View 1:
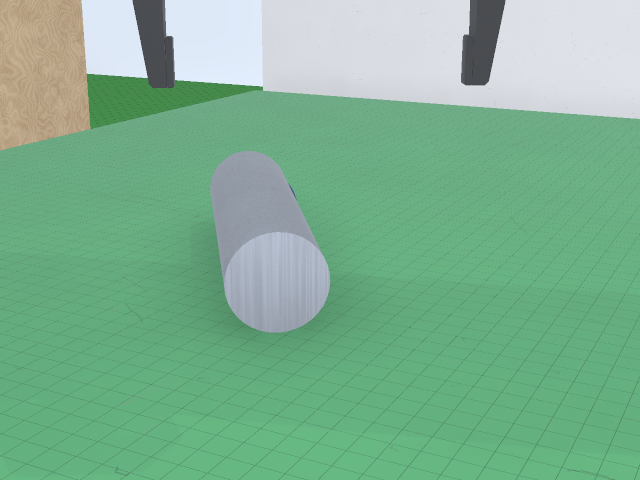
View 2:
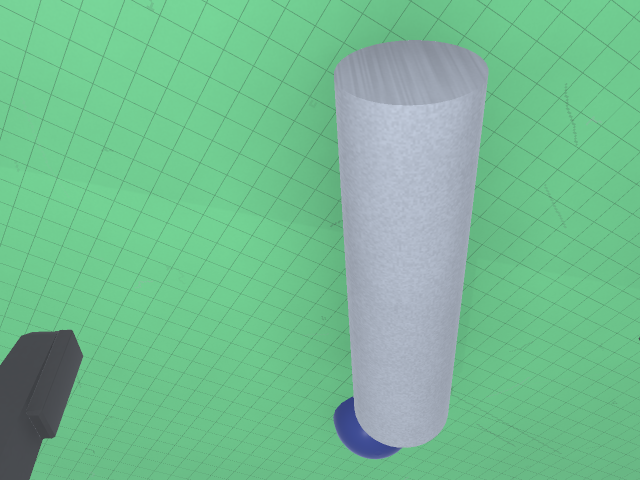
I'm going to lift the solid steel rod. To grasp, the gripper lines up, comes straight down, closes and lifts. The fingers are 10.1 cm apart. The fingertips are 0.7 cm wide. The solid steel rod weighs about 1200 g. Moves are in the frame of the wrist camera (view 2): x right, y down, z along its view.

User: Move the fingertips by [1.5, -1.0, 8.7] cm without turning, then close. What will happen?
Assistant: It's held firmly, and lifts cleanly.
